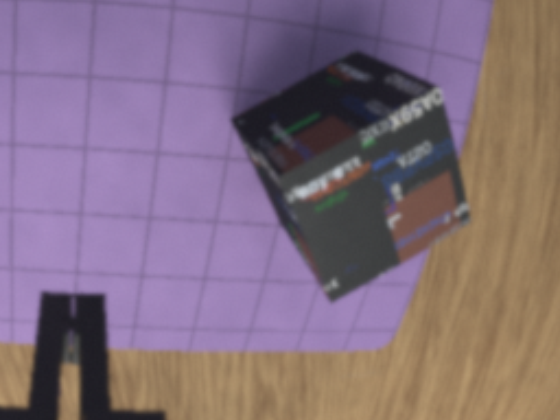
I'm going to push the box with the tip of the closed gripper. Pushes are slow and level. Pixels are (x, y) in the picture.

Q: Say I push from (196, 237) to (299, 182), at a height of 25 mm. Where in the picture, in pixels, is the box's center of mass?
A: (349, 166)

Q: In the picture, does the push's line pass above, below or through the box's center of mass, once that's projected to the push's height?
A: Through it

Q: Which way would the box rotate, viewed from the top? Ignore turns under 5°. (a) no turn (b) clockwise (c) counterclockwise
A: a
